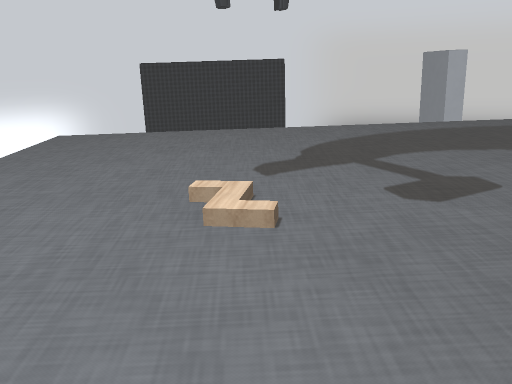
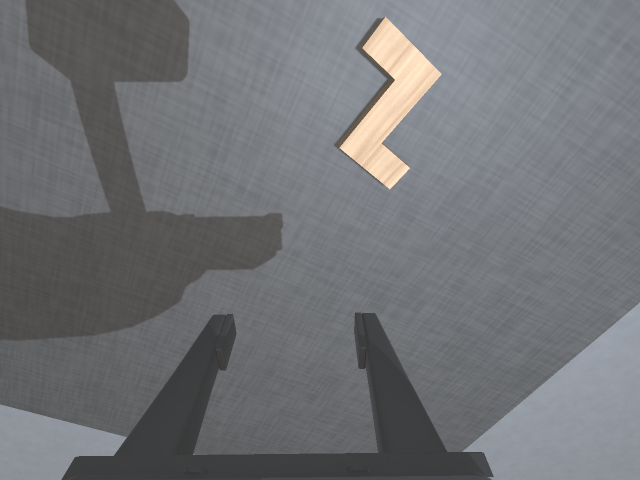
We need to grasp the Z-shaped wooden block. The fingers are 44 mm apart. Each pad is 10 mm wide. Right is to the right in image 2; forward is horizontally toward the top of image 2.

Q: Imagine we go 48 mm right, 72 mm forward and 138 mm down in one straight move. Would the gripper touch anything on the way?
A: Yes
